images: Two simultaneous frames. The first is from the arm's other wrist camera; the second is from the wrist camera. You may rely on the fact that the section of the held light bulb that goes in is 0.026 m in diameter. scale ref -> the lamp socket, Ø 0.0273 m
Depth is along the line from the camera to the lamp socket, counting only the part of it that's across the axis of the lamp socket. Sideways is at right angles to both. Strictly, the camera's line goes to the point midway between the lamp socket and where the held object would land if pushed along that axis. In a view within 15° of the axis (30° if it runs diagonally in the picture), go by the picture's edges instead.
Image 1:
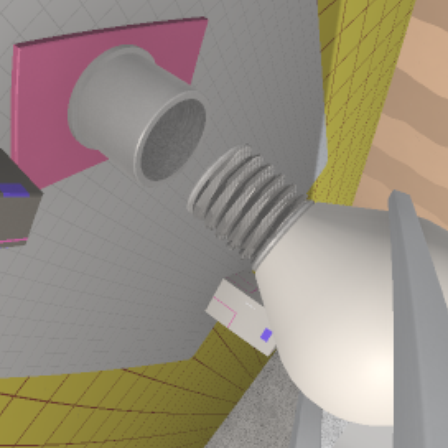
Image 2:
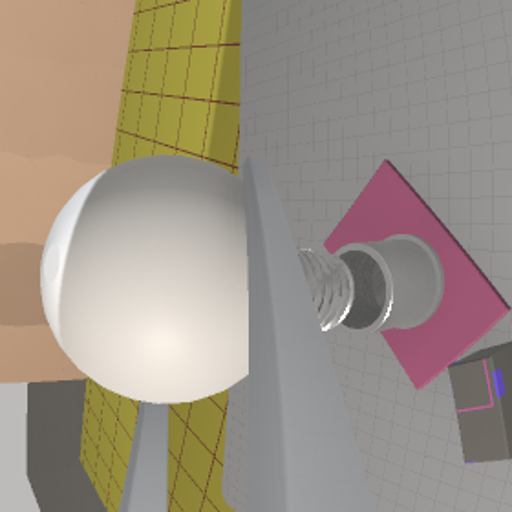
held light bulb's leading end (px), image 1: [216, 176]
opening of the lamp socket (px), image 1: [174, 140]
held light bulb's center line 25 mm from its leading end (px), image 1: [283, 235]
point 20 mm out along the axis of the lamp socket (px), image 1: [226, 176]
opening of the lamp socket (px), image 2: [354, 289]
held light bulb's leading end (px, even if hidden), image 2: [322, 291]
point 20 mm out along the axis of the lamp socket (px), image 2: [313, 296]
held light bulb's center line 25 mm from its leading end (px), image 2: [268, 288]
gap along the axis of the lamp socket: 17 mm
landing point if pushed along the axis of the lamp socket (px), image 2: [357, 286]
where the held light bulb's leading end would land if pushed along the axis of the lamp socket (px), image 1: [173, 146]
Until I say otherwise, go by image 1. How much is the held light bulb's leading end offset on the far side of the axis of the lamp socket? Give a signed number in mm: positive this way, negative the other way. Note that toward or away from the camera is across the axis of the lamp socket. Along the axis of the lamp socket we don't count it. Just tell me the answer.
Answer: 1
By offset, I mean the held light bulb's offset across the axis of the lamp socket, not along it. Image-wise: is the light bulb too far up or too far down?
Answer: Too far down
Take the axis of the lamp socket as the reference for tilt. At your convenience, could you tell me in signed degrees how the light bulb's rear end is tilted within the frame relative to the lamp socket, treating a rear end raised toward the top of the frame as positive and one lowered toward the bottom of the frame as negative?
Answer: -8°
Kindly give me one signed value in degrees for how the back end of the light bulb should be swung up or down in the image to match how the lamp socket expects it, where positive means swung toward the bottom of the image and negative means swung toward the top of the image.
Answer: -8°
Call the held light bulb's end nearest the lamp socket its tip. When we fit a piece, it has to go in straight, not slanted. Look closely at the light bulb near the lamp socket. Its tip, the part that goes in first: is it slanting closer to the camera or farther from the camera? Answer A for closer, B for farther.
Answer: A
